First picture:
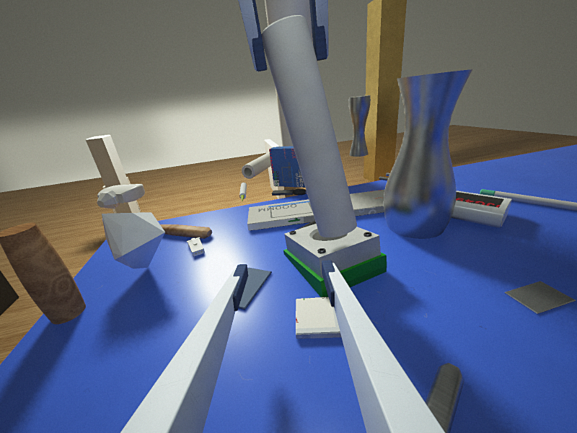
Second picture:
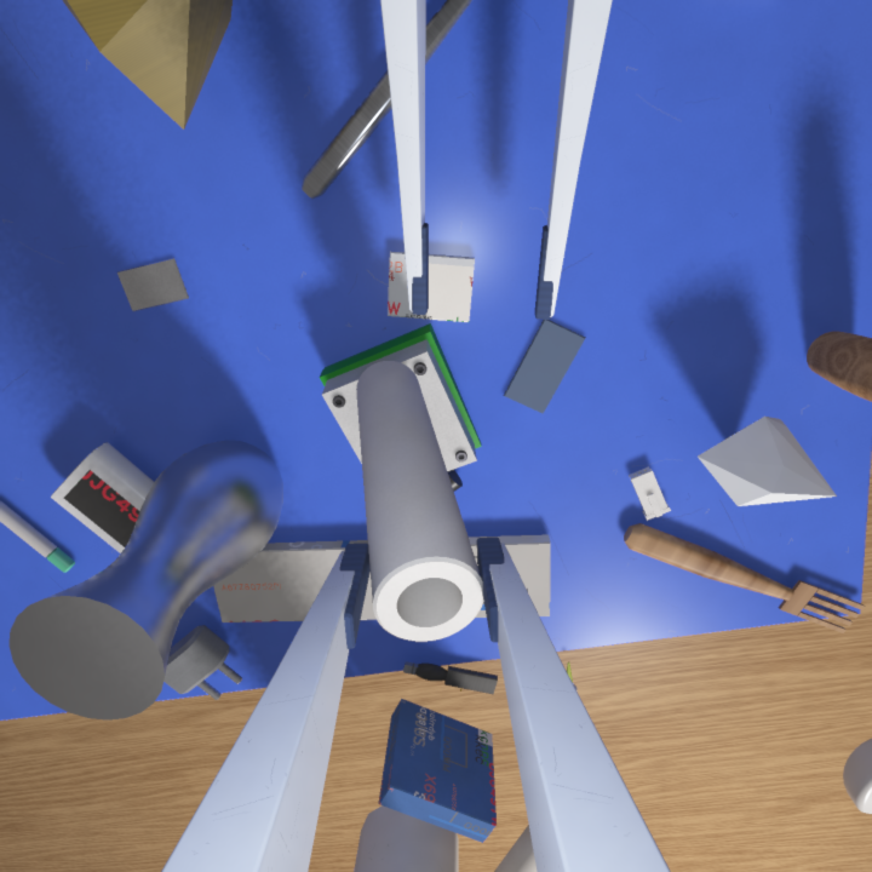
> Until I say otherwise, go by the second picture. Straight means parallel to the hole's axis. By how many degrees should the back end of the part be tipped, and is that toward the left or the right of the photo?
8°, toward the left.
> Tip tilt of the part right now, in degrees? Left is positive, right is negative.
+8°
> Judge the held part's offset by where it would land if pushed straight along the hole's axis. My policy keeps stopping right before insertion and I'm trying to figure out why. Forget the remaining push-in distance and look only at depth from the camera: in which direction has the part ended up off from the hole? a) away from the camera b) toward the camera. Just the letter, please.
b
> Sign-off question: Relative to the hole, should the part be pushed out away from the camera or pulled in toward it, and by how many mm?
Out away from the camera, 27 mm
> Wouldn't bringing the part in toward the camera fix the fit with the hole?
No
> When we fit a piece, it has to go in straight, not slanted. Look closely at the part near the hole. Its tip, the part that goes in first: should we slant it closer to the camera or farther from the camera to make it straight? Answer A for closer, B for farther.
A
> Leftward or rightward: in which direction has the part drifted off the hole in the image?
Leftward
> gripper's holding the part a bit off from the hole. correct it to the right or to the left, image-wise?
to the right
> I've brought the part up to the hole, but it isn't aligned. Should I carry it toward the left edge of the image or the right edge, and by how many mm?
The right edge, 6 mm
